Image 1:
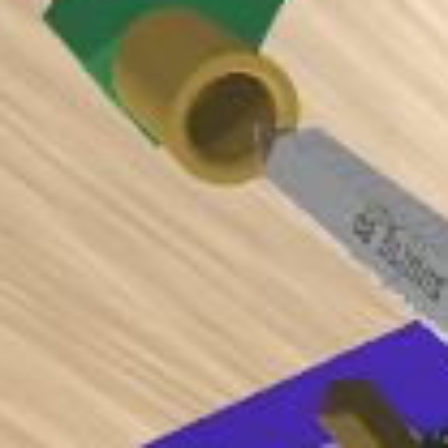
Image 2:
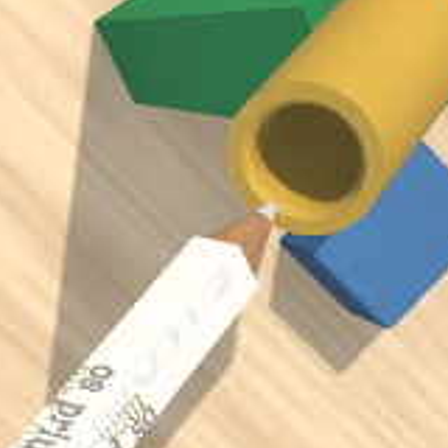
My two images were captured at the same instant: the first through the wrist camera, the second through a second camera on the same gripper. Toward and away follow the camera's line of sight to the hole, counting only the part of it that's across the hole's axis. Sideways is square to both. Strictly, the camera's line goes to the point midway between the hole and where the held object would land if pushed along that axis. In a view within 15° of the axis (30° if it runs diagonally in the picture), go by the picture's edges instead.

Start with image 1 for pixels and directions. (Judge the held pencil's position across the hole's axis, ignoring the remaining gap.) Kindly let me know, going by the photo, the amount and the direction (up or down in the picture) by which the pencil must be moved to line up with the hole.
Down, 1.2 mm
